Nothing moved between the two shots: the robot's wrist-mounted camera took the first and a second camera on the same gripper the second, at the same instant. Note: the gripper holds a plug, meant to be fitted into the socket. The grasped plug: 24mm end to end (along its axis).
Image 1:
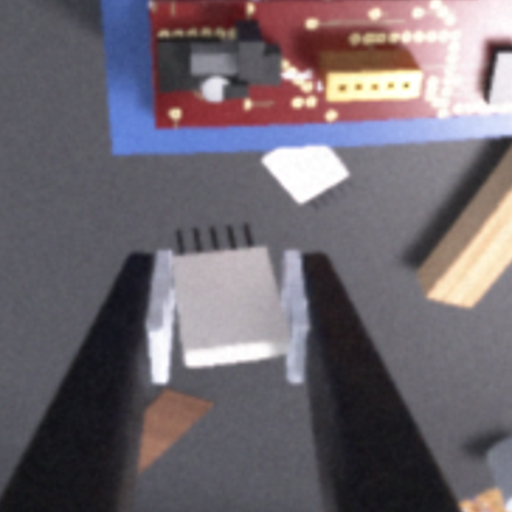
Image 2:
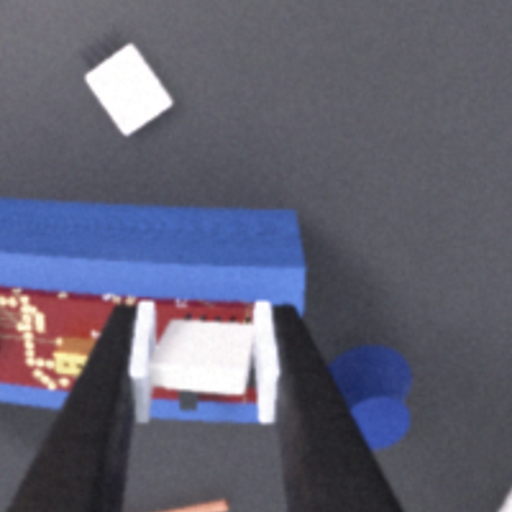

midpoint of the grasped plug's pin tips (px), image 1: [212, 228]
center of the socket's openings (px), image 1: [375, 86]
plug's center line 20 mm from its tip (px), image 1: [233, 333]
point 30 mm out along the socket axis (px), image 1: [432, 212]
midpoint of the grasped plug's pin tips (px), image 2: [218, 317]
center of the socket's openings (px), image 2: [90, 367]
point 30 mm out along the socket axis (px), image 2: [50, 458]
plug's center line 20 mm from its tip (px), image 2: [199, 369]
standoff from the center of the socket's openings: 9.9 mm
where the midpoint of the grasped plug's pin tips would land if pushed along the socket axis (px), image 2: [221, 293]
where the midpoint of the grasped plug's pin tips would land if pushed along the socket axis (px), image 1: [208, 188]
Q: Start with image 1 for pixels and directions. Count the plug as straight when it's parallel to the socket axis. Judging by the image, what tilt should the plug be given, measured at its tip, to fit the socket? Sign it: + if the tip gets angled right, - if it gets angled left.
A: 3.8°
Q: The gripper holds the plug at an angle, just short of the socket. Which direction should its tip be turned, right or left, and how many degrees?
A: Right, 3.8 degrees
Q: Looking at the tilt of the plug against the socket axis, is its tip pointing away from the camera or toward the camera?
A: toward
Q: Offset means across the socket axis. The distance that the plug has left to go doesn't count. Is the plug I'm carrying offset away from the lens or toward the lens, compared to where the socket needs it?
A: It's offset away from the lens.
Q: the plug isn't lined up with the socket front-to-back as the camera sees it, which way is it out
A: back, away from the camera
